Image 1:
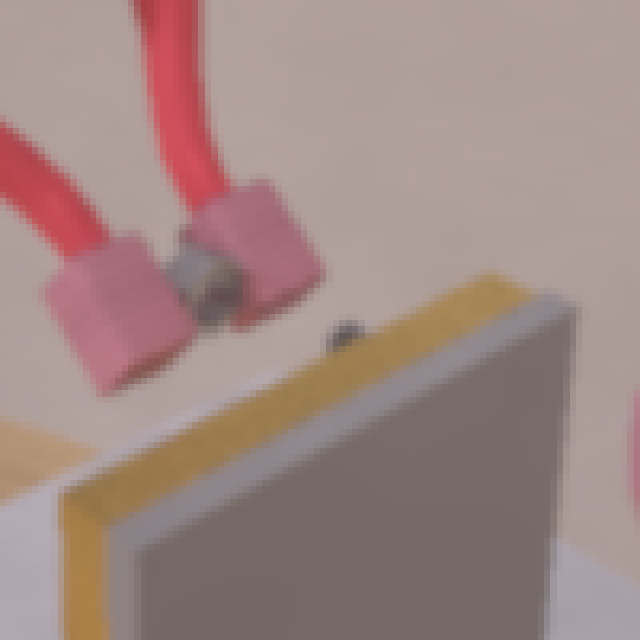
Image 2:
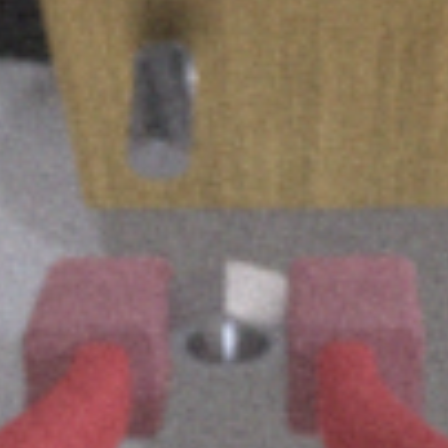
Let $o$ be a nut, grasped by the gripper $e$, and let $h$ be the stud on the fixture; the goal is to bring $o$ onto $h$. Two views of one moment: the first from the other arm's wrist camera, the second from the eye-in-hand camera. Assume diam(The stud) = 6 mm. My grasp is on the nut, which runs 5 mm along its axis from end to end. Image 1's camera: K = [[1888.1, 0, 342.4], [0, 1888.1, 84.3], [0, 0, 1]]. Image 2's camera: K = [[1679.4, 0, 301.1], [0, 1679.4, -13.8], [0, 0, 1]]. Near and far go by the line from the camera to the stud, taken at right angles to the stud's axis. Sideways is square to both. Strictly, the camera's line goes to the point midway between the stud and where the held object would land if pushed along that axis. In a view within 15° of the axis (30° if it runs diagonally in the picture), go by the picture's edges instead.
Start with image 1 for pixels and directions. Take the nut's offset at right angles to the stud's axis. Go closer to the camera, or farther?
Farther.
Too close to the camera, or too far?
Too close.
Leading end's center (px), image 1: (216, 298)
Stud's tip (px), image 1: (342, 342)
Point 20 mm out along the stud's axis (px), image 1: (224, 277)
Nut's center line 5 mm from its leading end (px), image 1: (187, 282)
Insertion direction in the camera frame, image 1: [0.71, 0.31, -0.63]
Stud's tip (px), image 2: (158, 163)
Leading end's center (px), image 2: (228, 290)
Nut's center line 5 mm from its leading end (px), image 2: (228, 344)
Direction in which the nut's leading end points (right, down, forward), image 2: [-0.03, -0.78, 0.63]
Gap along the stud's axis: 14 mm
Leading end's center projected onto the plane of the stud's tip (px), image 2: (231, 148)
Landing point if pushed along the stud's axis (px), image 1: (301, 347)
